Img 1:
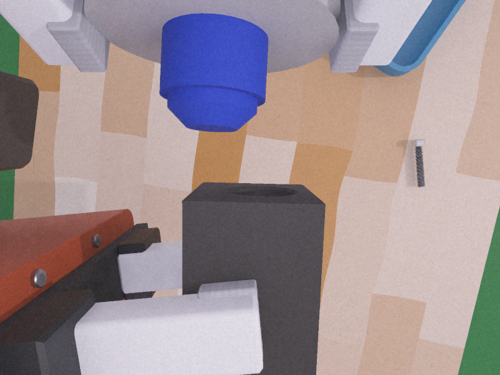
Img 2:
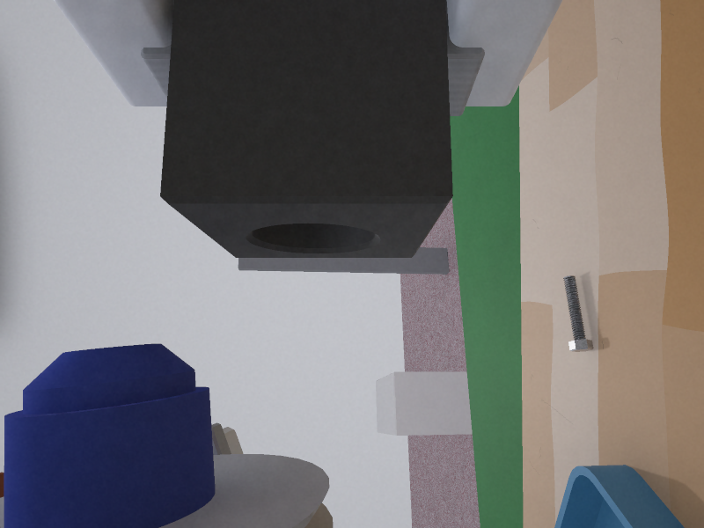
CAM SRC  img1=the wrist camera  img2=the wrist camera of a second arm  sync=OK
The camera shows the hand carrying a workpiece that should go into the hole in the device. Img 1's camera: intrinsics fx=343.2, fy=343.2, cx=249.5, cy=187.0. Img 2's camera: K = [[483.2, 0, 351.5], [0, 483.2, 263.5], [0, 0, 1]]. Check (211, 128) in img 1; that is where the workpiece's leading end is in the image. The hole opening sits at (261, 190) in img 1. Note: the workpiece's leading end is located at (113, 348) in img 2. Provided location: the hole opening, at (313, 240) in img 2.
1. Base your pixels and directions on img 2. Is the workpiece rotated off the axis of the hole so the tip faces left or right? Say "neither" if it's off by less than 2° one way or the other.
Left
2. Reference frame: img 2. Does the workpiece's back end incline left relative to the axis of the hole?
No
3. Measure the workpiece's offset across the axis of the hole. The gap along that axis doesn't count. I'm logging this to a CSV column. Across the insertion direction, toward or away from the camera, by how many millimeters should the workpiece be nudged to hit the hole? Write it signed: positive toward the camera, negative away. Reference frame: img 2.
-5.7
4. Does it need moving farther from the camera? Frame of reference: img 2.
Yes.
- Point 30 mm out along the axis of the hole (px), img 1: (264, 88)
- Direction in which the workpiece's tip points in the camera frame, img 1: [-0.05, 1.00, 0.03]
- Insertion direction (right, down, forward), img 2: [0.00, -0.98, 0.18]
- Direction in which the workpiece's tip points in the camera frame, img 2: [-0.10, -0.98, 0.15]
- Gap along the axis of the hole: 17.3 mm
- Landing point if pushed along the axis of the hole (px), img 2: (124, 220)
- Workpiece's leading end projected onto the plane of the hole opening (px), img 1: (211, 204)
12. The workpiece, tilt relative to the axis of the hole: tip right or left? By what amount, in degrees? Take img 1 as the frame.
2° left
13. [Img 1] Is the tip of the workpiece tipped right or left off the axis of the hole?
Left
